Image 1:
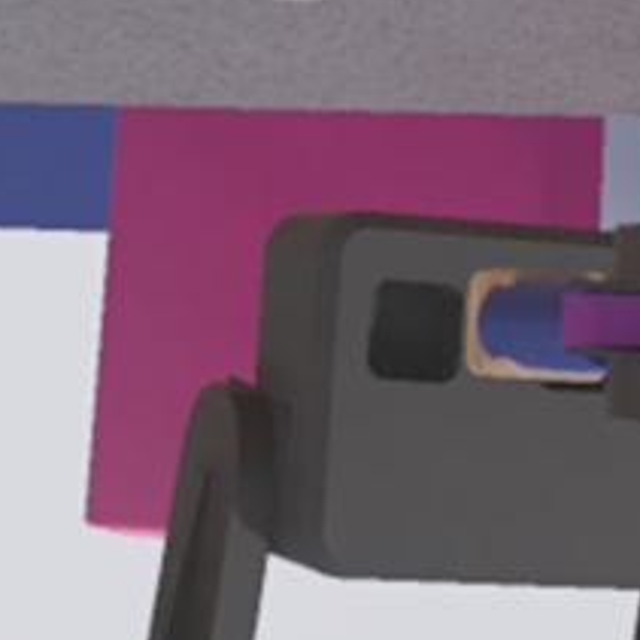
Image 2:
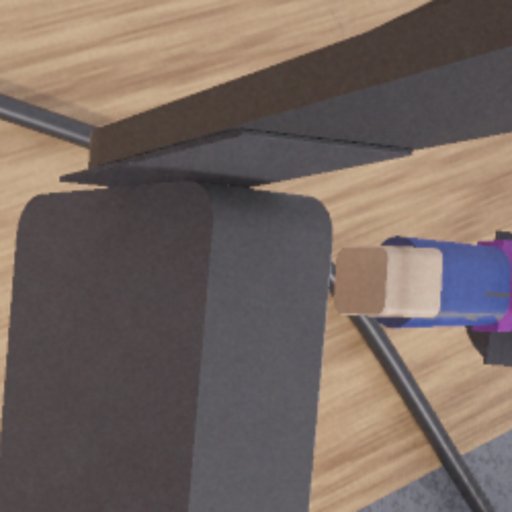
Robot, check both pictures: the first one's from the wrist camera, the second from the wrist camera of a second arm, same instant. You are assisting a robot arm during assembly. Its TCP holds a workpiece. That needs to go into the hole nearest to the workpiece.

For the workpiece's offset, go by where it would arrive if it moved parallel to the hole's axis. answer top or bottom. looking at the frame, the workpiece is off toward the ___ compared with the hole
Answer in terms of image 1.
top

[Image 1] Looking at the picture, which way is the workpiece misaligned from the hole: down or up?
Up

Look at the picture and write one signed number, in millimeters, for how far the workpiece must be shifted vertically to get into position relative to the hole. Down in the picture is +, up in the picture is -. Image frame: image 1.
+1.3 mm

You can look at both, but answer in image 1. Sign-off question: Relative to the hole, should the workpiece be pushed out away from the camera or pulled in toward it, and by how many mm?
Out away from the camera, 3.0 mm

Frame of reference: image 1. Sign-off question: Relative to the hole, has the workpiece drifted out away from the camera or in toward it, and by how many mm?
In toward the camera, 3.0 mm

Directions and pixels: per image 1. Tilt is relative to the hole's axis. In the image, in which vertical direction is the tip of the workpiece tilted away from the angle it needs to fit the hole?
Down

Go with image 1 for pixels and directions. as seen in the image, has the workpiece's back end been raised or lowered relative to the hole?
it's been raised.

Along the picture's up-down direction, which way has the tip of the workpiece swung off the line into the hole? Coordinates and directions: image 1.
Downward

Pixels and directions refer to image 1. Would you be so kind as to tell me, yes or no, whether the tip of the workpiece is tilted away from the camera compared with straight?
Yes

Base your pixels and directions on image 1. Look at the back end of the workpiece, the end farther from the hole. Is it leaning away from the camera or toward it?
Toward it

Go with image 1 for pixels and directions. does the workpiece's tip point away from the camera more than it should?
yes
